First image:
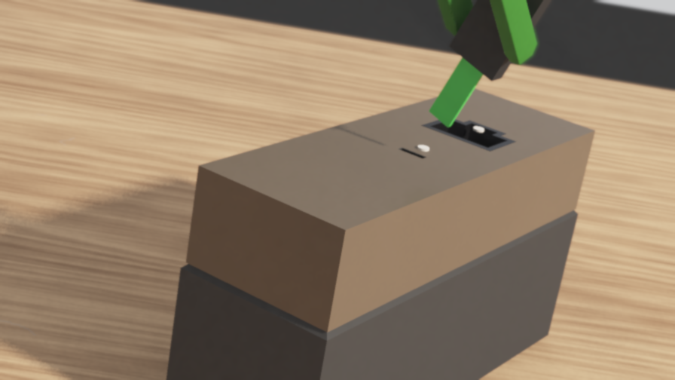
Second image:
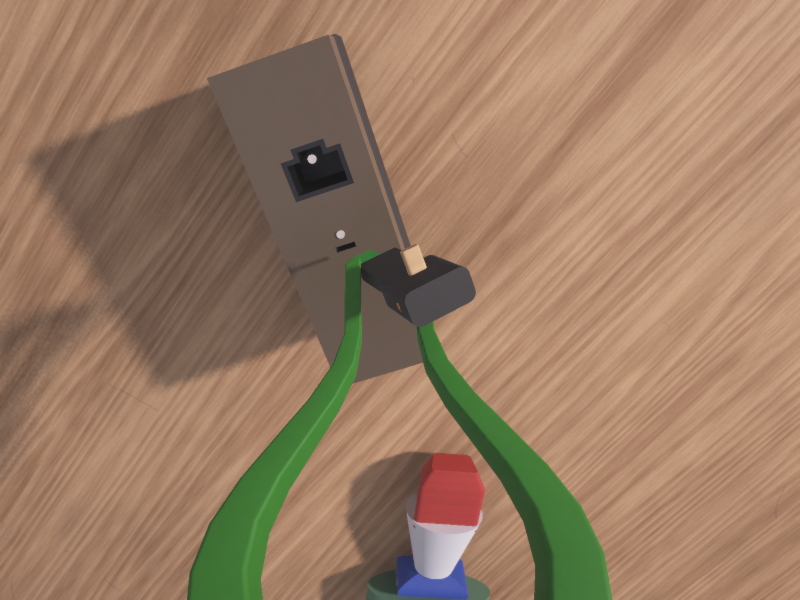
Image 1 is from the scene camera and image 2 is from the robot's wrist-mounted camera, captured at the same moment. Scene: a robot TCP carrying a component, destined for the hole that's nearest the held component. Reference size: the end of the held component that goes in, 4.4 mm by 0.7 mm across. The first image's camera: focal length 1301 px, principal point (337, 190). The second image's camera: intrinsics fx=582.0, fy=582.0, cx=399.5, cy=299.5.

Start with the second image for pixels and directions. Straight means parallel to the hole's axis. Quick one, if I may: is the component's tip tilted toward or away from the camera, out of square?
Away
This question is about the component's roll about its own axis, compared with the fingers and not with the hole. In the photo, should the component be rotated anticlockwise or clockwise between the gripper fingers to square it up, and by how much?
It should be rotated 19.6° clockwise between the fingers.
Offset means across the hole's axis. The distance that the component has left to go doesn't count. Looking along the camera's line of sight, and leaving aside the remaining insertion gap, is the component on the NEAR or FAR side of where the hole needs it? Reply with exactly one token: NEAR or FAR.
NEAR
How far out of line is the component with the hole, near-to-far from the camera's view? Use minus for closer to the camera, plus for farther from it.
-1.2 mm
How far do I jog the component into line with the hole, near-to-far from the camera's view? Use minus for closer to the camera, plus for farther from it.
+1.2 mm
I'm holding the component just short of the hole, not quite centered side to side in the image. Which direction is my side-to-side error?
Rightward.
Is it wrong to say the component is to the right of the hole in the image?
No
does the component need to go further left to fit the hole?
yes
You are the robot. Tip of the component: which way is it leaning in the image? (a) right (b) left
b
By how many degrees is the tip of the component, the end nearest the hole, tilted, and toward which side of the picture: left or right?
17.6° to the left
